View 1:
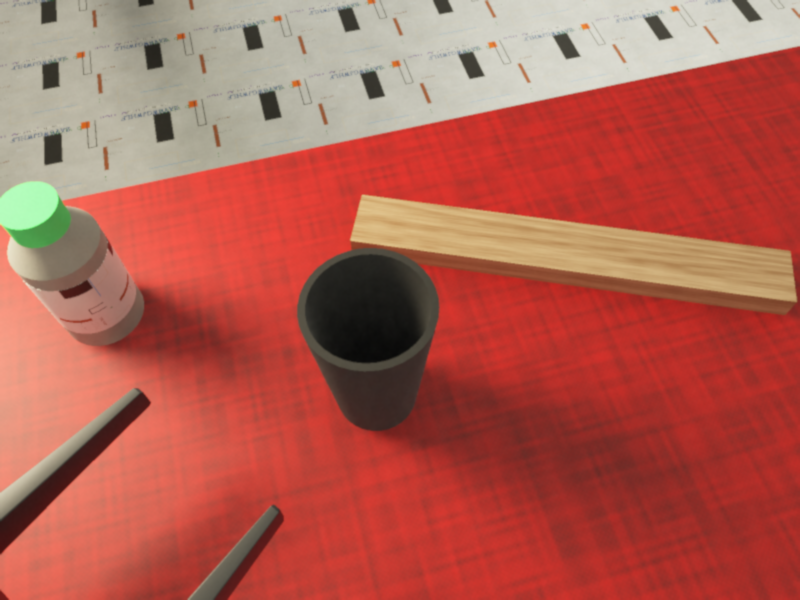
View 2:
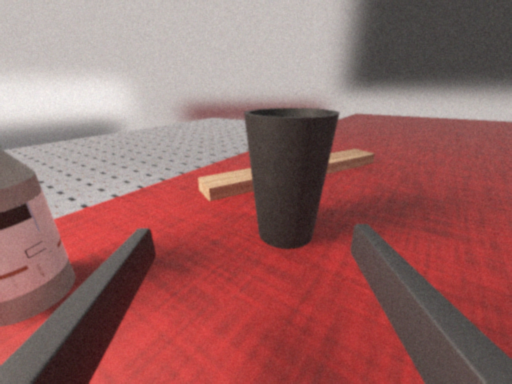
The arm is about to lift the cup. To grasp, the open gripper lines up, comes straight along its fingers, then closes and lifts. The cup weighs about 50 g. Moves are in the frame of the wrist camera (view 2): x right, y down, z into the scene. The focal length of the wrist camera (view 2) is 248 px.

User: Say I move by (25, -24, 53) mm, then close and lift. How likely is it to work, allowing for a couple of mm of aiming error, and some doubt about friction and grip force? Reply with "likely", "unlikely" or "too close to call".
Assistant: unlikely

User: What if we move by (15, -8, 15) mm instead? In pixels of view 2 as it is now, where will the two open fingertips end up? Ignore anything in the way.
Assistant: (199, 218) and (372, 215)

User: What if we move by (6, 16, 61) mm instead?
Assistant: (200, 247) and (325, 244)
